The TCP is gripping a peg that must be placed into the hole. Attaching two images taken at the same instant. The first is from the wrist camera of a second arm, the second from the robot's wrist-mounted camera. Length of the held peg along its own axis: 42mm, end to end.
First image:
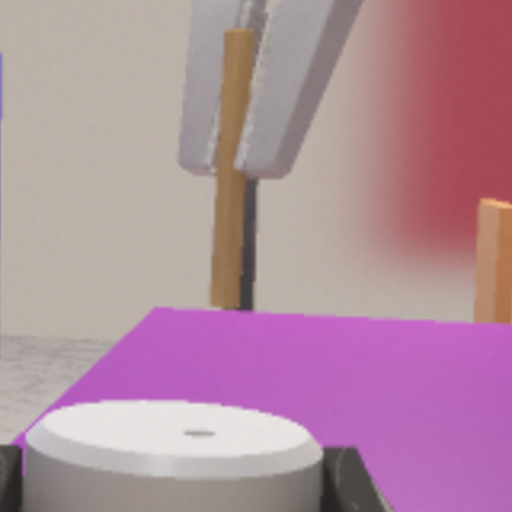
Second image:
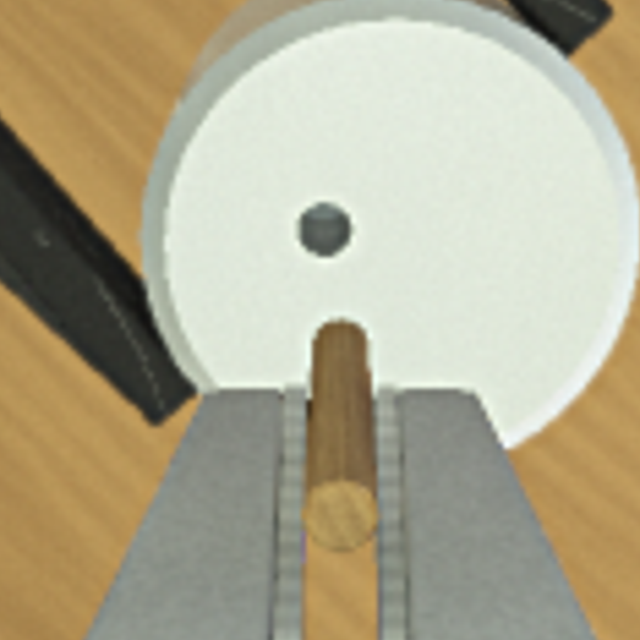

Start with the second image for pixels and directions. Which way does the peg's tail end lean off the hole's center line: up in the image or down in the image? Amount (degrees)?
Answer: up, 1.5°

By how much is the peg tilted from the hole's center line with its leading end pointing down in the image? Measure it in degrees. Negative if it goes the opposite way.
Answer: 1.5
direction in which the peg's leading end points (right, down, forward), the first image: [-0.06, 1.00, 0.02]

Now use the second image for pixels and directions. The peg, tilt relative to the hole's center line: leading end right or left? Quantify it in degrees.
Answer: right, 1.3°
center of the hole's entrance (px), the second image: [324, 229]
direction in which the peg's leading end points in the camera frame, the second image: [0.00, -0.08, 1.00]
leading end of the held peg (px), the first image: [224, 306]
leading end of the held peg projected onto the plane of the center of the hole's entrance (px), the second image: [335, 289]
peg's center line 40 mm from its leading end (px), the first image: [238, 45]
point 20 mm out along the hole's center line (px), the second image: [328, 283]
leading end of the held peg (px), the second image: [340, 345]
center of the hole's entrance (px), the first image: [199, 433]

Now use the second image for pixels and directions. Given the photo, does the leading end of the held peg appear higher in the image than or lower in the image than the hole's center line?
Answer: lower

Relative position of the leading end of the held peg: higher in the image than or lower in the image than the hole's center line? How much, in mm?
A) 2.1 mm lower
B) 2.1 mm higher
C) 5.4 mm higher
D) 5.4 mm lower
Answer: D
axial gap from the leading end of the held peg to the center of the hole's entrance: 18.6 mm
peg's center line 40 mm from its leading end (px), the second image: [340, 505]
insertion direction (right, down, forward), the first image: [-0.06, 1.00, -0.01]
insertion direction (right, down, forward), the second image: [-0.02, -0.11, 0.99]
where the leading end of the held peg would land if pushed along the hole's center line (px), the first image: [217, 427]
